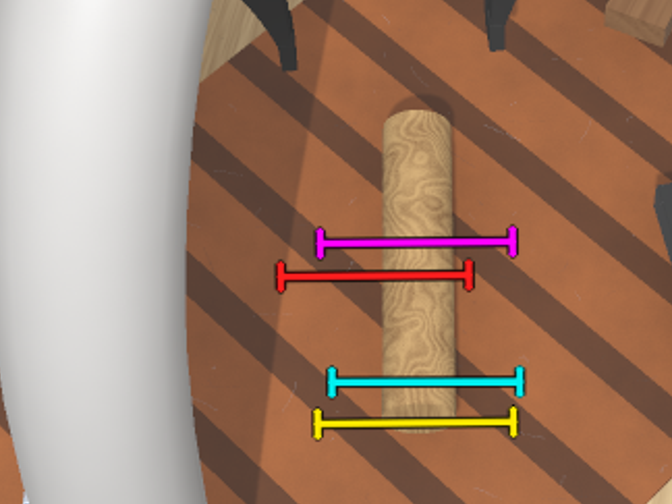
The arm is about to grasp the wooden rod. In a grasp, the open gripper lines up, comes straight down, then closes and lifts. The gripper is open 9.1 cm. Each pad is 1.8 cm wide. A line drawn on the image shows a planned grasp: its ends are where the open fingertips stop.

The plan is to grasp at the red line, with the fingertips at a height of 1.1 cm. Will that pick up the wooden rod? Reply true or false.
true
